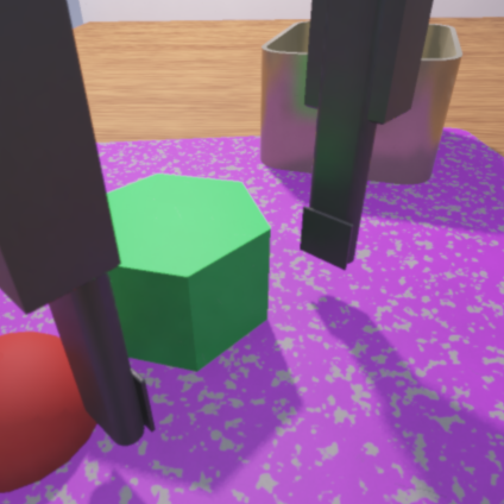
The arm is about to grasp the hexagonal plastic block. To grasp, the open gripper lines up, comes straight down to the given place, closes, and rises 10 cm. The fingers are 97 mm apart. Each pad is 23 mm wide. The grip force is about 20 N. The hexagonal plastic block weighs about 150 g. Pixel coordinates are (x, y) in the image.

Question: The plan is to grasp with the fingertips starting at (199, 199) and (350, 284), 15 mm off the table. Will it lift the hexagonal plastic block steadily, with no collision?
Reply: No
